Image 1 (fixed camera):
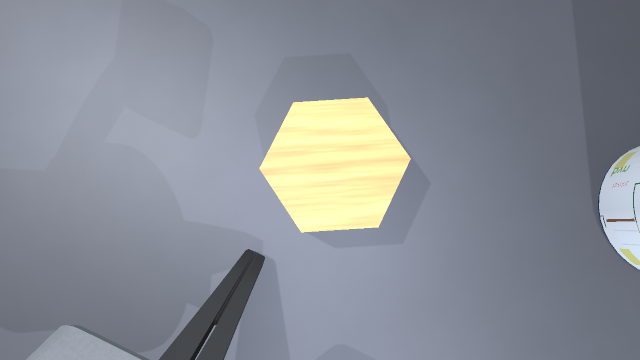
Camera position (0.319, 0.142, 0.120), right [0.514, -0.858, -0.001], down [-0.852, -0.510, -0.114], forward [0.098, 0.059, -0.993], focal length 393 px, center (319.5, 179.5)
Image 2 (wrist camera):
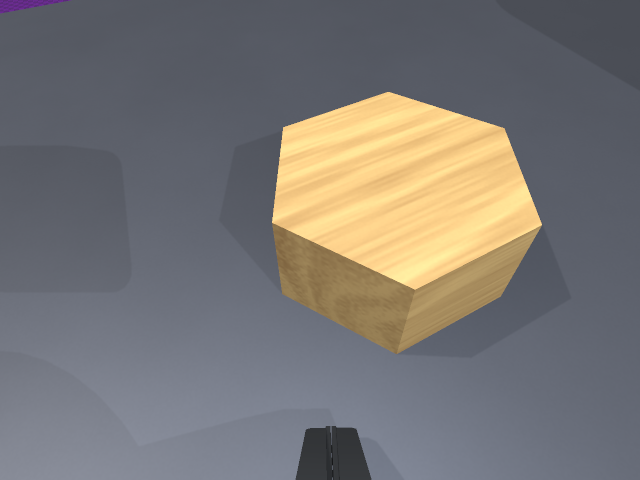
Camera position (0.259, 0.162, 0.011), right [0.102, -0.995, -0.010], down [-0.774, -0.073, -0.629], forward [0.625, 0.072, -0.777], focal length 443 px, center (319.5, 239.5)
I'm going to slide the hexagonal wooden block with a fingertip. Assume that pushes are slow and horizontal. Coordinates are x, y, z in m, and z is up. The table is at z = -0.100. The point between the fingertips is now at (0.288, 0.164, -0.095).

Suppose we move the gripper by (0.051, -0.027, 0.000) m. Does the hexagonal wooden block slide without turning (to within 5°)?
No.
